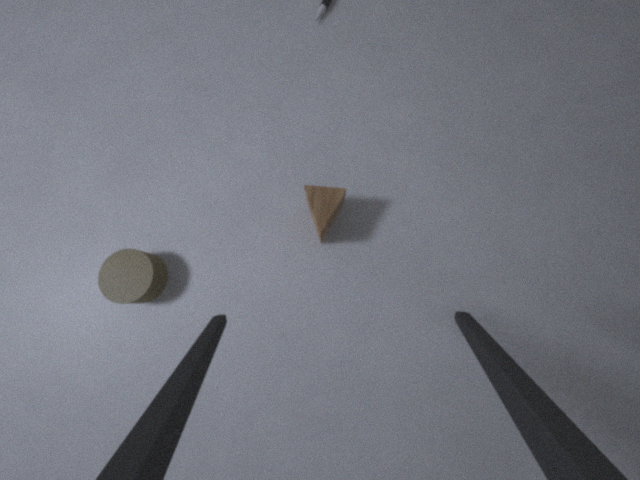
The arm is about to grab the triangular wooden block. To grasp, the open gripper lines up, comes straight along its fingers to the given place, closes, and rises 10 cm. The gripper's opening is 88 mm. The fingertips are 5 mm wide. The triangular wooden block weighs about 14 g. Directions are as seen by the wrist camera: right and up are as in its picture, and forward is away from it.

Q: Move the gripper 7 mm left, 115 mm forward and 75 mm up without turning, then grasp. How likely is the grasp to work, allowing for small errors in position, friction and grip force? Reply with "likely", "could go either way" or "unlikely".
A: could go either way

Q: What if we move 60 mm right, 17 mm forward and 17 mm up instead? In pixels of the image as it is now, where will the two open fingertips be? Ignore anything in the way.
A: (374, 269) and (573, 266)

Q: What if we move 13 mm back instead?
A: (214, 328) and (472, 325)

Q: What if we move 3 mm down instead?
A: (226, 325) and (454, 322)

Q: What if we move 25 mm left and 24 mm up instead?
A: (162, 256) and (390, 252)

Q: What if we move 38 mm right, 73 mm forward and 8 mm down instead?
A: (323, 300) and (463, 298)

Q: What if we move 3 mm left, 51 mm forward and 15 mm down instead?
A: (249, 321) and (407, 319)

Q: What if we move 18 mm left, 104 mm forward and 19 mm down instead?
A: (246, 307) and (366, 305)
